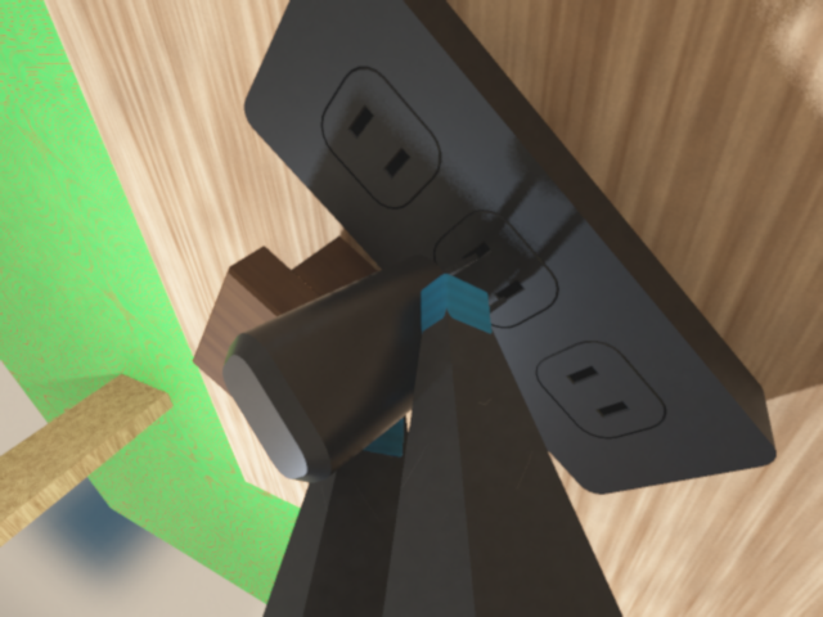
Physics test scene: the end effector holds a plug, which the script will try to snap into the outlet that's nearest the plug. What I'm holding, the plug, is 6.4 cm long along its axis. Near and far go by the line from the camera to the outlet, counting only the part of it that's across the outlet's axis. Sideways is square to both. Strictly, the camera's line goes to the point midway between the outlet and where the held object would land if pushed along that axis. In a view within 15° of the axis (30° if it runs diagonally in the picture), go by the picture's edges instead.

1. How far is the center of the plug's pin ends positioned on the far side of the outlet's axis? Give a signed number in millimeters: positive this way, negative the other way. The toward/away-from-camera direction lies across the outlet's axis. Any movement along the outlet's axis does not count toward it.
2.4
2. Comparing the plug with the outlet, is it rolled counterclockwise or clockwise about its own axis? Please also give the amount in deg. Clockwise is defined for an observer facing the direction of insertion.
0°
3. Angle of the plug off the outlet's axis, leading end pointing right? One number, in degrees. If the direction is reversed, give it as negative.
15
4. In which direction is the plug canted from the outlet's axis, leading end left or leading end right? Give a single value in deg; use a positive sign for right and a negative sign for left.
15
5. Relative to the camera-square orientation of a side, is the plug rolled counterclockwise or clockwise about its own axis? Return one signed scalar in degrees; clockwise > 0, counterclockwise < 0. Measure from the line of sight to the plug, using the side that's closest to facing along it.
-1
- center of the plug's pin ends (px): [483, 282]
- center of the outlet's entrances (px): [492, 273]
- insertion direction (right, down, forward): [0.44, -0.52, 0.73]
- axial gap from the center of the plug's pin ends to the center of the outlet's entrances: 2.0 mm
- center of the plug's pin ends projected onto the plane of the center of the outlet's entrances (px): [486, 278]
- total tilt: 15°
